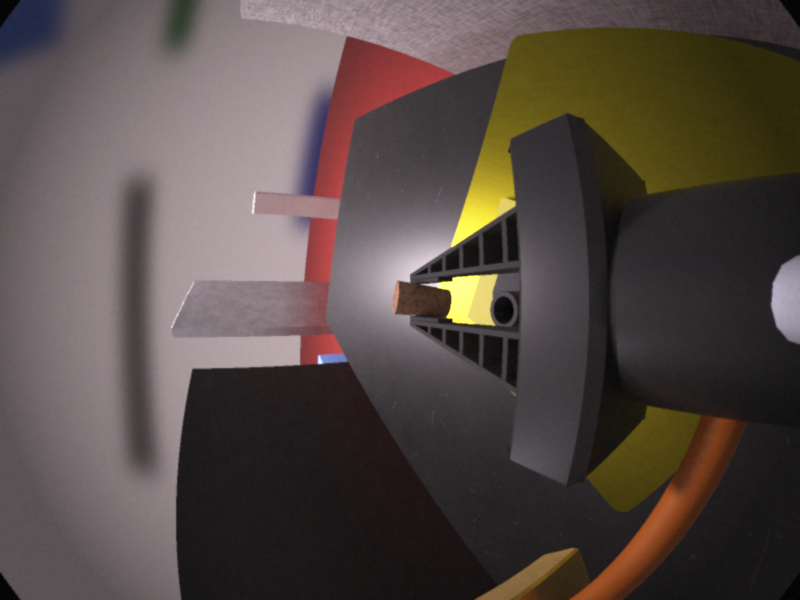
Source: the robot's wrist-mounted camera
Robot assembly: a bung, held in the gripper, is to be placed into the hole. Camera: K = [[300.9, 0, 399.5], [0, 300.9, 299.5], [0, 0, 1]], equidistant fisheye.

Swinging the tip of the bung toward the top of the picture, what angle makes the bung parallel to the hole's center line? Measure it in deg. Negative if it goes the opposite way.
7
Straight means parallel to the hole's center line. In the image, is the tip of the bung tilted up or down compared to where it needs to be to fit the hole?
down
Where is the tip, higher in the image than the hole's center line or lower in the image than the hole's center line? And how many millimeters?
Higher, 4.8 mm
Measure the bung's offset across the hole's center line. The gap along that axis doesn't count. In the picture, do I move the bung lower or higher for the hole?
Move it lower in the picture.
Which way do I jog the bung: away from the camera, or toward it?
toward
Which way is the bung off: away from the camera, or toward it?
away
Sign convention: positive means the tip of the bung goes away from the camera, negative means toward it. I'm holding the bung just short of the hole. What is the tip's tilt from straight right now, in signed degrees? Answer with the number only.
-18
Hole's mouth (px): x=503, y=310
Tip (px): x=447, y=303
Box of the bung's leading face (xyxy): [442, 289, 452, 317]
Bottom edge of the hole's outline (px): x=503, y=324
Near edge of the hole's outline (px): x=513, y=310
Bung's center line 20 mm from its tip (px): x=413, y=299
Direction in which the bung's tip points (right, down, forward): [0.98, 0.11, 0.17]
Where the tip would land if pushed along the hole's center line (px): x=500, y=302
